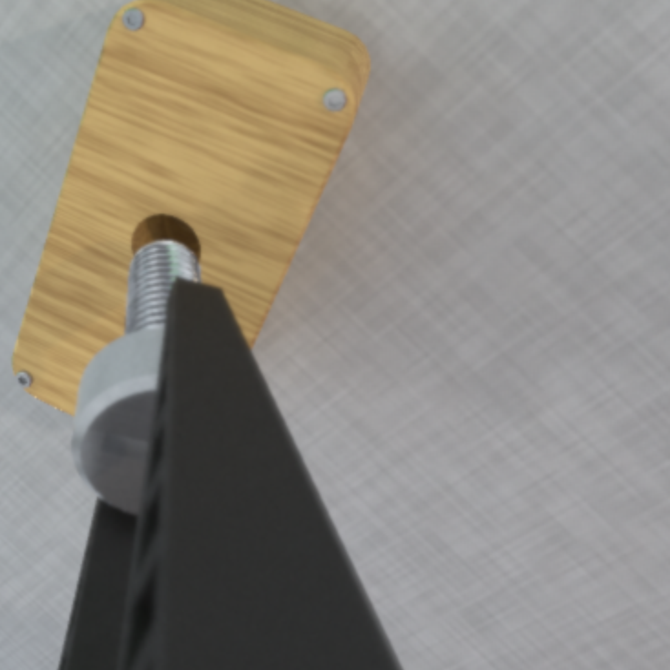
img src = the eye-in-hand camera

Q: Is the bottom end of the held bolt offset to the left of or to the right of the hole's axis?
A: right

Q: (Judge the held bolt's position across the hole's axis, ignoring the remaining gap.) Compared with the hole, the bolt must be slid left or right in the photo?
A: Left

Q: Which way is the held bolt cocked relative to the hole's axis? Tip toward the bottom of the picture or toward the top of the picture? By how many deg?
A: up, 6°

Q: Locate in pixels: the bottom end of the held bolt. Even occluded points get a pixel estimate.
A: (164, 269)

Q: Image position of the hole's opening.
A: (165, 248)

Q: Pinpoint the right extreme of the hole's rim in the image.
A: (201, 252)

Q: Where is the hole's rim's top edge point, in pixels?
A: (165, 214)

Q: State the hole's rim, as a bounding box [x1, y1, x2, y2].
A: [131, 213, 201, 281]

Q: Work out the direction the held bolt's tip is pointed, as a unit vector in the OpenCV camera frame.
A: [0.00, -0.45, 0.89]

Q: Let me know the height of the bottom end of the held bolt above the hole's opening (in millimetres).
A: 13.0 mm

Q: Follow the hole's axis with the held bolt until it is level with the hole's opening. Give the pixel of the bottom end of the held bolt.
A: (180, 247)

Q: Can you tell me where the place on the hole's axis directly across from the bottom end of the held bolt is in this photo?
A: (148, 270)
